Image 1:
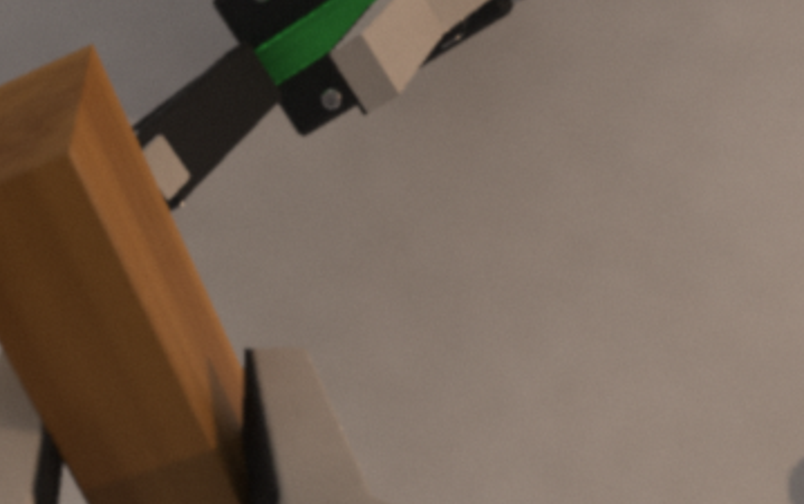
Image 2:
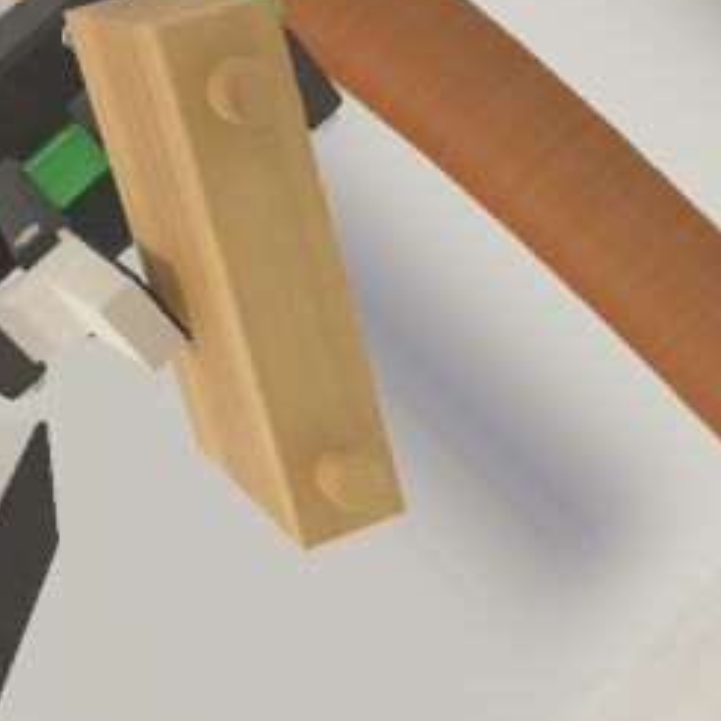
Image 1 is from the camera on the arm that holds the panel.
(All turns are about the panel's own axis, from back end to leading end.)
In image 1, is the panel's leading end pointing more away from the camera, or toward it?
away
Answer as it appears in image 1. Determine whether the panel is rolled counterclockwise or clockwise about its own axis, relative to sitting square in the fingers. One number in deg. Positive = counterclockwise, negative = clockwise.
24.2
